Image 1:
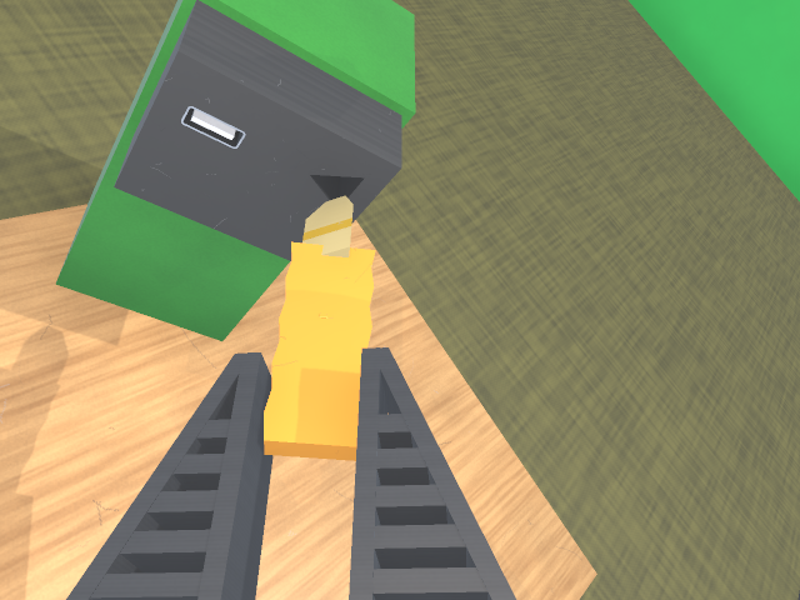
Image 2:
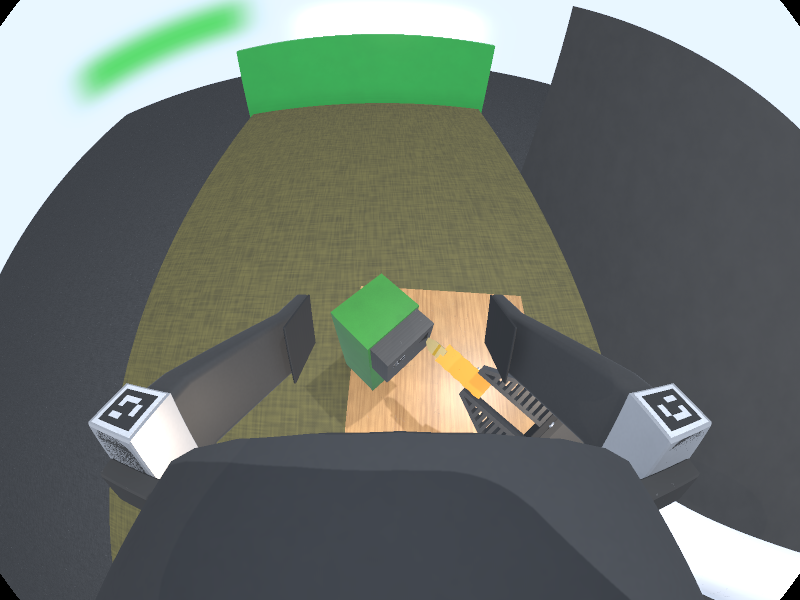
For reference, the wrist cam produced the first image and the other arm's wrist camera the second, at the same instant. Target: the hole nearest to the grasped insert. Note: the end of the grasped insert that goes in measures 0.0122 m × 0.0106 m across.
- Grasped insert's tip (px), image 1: [338, 203]
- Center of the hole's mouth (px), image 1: [337, 188]
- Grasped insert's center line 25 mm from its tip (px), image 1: [330, 280]
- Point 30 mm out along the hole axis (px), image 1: [328, 285]
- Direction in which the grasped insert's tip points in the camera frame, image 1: [0.01, -0.76, 0.65]
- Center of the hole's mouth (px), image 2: [424, 337]
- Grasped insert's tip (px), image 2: [428, 339]
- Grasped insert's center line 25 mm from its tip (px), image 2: [449, 358]
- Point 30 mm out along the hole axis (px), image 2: [451, 360]
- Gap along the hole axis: 2.6 mm
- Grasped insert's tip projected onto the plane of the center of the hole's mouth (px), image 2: [425, 337]
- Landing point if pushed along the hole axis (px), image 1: [338, 195]
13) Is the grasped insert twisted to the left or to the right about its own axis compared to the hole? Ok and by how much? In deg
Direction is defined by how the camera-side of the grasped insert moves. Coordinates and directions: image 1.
26.9° left
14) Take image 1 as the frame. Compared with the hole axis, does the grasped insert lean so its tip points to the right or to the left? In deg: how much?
0.5° right
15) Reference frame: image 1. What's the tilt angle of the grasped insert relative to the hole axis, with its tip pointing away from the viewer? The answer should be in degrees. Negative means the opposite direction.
+2.9
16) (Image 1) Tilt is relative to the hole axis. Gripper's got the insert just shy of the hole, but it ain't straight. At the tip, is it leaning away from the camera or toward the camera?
Away
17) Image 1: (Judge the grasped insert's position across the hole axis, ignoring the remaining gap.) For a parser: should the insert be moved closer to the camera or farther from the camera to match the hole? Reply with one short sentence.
It should be moved closer to the camera.
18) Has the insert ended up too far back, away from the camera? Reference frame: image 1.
Yes
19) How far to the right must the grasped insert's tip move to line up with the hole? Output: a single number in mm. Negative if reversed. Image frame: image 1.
-0.6
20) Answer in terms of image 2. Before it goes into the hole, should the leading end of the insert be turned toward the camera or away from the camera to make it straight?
toward
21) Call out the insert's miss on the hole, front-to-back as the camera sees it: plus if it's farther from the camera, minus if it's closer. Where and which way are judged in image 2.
+2.3 mm
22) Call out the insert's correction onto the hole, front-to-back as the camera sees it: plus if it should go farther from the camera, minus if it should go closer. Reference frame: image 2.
-2.3 mm
